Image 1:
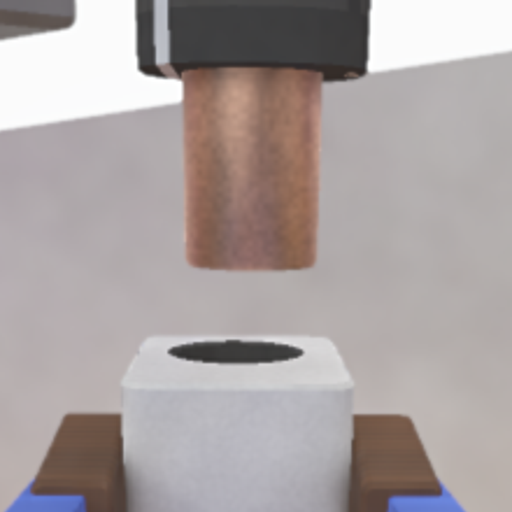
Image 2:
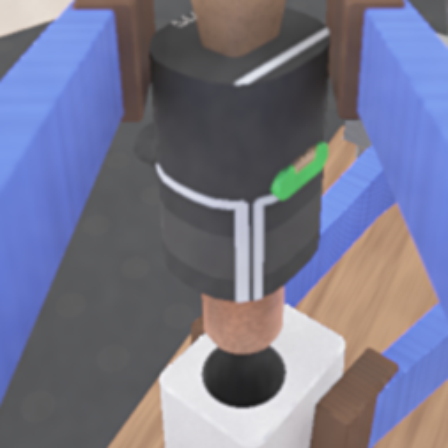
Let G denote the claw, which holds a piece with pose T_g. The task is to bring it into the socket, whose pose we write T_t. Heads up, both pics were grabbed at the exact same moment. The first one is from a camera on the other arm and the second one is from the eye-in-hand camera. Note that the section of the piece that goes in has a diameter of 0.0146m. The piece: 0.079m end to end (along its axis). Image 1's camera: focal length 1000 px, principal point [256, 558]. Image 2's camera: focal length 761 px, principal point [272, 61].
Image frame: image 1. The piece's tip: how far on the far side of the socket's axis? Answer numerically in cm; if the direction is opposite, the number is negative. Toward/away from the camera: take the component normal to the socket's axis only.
-0.20
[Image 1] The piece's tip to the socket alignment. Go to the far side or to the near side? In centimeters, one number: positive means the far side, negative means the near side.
0.20
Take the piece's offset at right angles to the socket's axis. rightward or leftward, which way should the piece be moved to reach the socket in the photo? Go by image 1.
leftward
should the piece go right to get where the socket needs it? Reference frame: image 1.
no
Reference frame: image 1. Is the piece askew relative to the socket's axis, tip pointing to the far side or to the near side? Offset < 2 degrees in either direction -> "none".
none
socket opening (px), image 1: [236, 351]
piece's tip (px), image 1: [251, 264]
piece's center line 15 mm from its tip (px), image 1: [252, 116]
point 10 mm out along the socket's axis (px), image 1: [236, 261]
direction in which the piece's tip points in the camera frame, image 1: [-0.01, 0.93, 0.37]
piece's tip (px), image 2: [243, 322]
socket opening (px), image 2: [243, 371]
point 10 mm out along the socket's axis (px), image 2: [243, 333]
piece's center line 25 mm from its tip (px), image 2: [242, 215]
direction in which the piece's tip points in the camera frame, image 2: [-0.01, 0.88, 0.47]
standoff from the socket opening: 0.99 cm
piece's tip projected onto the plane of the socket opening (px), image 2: [243, 360]
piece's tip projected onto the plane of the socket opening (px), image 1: [250, 354]
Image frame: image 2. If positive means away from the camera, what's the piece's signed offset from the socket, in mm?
+2.6 mm
